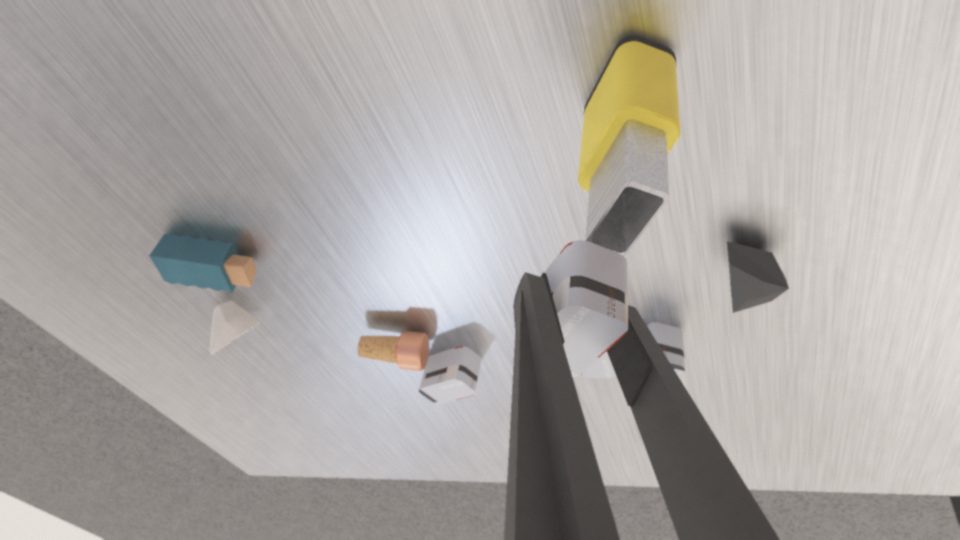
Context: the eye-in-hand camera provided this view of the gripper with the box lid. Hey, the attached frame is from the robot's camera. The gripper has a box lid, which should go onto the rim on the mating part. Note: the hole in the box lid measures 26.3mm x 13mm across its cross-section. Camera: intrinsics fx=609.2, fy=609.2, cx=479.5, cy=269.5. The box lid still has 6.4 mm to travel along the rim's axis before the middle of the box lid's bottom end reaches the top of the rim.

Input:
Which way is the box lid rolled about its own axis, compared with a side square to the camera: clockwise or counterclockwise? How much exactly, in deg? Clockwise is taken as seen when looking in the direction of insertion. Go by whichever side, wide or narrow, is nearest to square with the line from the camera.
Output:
26° clockwise

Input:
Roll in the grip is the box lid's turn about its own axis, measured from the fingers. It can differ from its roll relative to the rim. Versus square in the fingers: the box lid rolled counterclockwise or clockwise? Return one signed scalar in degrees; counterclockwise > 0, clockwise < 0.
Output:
-5

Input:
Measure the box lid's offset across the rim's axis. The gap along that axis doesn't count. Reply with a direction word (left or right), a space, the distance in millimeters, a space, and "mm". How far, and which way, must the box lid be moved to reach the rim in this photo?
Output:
right 11.9 mm

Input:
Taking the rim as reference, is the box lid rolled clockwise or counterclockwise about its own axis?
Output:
clockwise

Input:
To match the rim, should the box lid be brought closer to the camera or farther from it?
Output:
Closer

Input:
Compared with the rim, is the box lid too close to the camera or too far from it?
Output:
Too far

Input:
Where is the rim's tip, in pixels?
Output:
(625, 221)

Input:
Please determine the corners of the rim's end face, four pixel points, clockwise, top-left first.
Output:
(626, 179), (672, 195), (623, 258), (582, 244)

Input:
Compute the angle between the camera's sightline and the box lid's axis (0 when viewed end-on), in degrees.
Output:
51

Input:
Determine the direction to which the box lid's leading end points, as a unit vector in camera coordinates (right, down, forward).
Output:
[0.15, -0.76, 0.63]

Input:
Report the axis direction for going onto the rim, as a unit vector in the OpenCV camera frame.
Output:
[0.17, -0.75, 0.64]

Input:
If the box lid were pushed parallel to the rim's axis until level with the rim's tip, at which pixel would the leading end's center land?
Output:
(576, 262)
